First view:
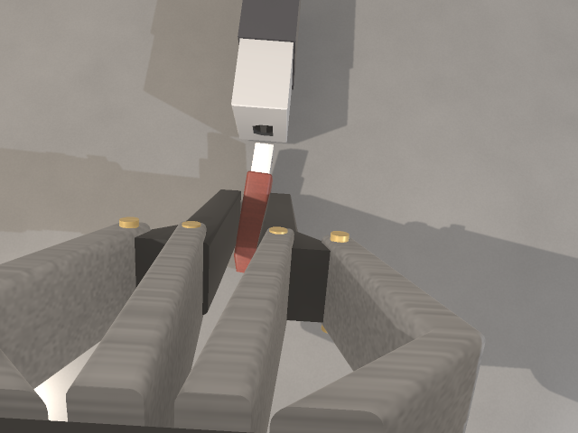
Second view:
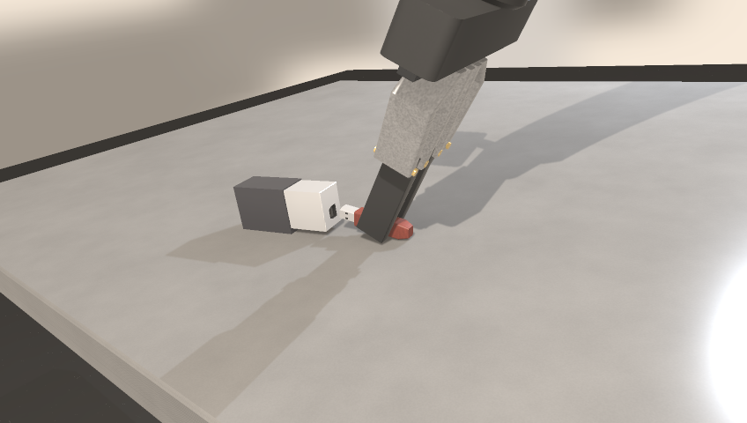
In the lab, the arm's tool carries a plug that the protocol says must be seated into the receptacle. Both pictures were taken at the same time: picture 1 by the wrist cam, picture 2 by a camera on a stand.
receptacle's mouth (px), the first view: x=262, y=130
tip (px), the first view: x=265, y=145
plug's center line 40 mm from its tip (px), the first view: x=249, y=245
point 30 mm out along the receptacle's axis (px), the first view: x=255, y=200
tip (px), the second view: x=342, y=211
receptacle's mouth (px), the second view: x=332, y=211
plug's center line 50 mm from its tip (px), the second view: x=409, y=231
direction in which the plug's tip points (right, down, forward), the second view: [-0.85, -0.24, 0.47]
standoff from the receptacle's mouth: 6.6 mm
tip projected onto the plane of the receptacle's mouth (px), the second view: x=334, y=211
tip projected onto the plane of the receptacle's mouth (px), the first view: x=266, y=130

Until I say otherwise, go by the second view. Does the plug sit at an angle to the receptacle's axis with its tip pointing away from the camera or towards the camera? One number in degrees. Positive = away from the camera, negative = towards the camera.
-1

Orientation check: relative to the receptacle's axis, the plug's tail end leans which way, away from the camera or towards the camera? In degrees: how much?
away, 1 degree

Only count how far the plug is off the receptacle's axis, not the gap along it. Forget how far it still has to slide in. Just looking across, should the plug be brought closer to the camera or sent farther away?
closer

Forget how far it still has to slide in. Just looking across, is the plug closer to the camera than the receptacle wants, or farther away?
farther away

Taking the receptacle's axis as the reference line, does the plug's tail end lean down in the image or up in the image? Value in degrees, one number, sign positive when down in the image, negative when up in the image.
+10

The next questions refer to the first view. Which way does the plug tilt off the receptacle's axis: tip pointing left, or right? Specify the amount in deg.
right, 3 degrees

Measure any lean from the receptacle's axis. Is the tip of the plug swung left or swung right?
It's swung right.

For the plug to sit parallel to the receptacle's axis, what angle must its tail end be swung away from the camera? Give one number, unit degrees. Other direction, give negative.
-10

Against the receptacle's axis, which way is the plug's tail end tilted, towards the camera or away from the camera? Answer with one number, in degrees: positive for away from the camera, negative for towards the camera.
+10
